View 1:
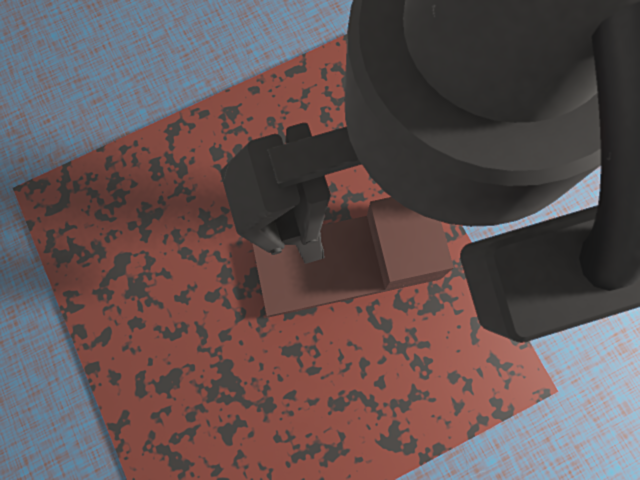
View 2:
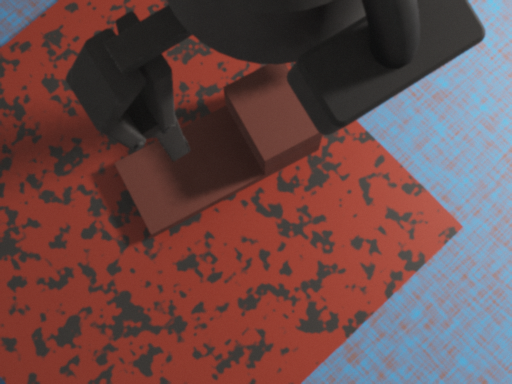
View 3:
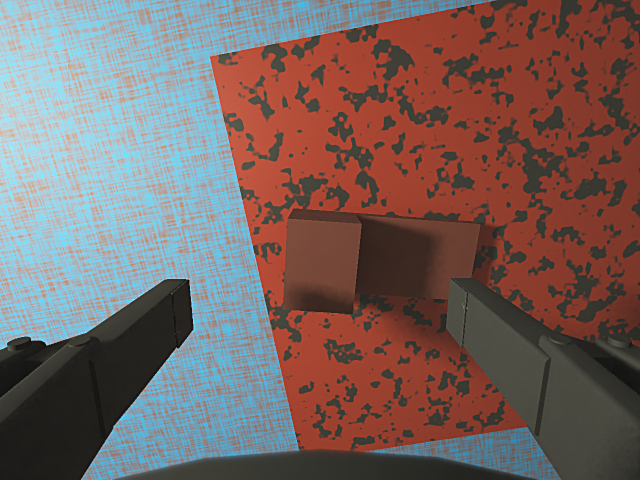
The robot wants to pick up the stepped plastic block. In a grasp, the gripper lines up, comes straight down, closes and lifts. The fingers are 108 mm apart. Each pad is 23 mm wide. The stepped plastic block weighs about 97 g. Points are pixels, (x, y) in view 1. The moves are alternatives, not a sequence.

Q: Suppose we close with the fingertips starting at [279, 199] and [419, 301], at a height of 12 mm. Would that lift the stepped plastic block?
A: No

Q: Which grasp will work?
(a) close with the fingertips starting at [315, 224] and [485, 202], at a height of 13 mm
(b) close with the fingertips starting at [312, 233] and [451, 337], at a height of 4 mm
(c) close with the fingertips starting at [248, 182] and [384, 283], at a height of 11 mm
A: (a)

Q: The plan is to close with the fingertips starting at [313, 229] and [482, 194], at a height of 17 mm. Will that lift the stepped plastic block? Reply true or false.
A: true
